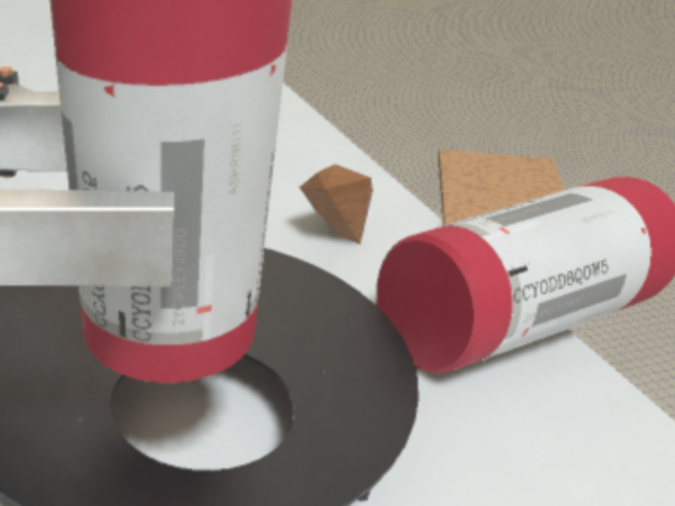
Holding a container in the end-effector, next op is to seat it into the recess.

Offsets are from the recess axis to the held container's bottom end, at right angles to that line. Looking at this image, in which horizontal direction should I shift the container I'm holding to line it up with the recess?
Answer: To the right.
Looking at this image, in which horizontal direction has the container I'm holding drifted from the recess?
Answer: To the left.
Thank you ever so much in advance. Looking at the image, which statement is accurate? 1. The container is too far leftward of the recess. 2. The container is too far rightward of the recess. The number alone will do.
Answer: 1
